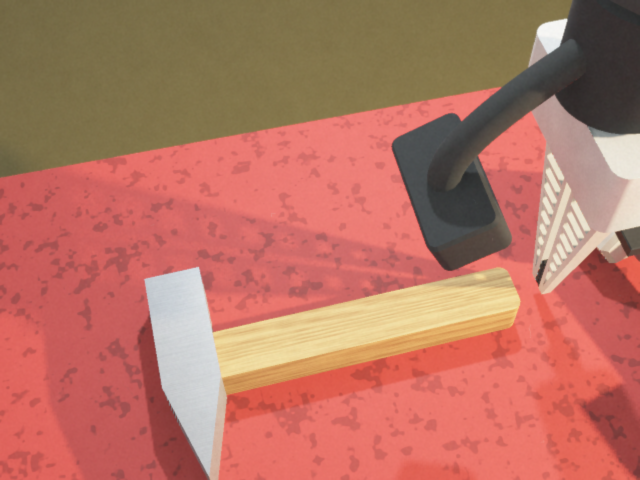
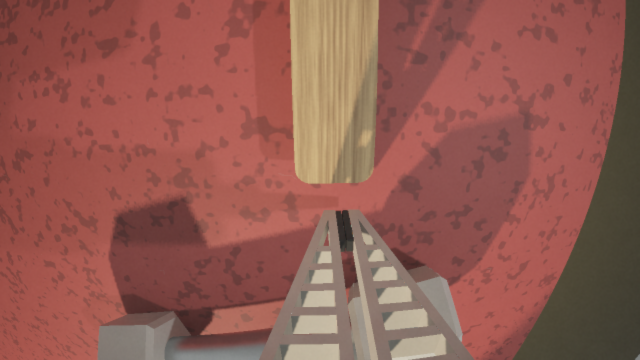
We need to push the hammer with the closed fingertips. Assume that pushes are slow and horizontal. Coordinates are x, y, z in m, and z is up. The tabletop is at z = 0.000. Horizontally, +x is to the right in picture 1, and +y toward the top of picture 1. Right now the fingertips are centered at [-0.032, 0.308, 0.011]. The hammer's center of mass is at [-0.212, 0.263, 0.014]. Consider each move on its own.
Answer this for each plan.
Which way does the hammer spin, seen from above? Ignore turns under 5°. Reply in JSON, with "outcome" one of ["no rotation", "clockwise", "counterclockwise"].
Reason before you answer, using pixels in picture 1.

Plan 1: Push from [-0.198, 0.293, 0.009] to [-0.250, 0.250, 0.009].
Center of mass: [205, 357]
Path: [237, 312] to [132, 386]
Looking along the push, its line passes 0.013 m right of the center of mass.
Pushing on the right turns it counterclockwise.
Answer: {"outcome": "counterclockwise"}

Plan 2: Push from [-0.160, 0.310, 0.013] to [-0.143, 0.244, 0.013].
Center of mass: [205, 357]
Path: [307, 279] to [338, 392]
Looking along the push, its line passes 0.062 m left of the center of mass.
Pushing on the left turns it clockwise.
Answer: {"outcome": "clockwise"}

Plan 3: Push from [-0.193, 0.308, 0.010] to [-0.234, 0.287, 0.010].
Center of mass: [205, 357]
Path: [247, 286] to [168, 322]
Looking along the push, its line passes 0.031 m right of the center of mass.
Pushing on the right turns it counterclockwise.
Answer: {"outcome": "counterclockwise"}

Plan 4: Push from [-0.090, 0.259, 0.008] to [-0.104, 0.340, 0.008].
Center of mass: [205, 357]
Path: [440, 368] to [406, 238]
Looking along the push, its line passes 0.120 m right of the center of mass.
Pushing on the right turns it counterclockwise.
Answer: {"outcome": "counterclockwise"}

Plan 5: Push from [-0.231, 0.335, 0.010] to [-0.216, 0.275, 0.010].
Center of mass: [205, 357]
Path: [182, 246] to [200, 340]
Looking along the push, its line passes 0.001 m right of the center of mass.
That leaves almost no lever to turn it.
Answer: {"outcome": "no rotation"}

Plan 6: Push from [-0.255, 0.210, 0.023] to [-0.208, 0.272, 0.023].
Center of mass: [205, 357]
Path: [105, 451] to [213, 335]
Looking along the push, its line passes 0.001 m left of the center of mass.
That leaves almost no lever to turn it.
Answer: {"outcome": "no rotation"}
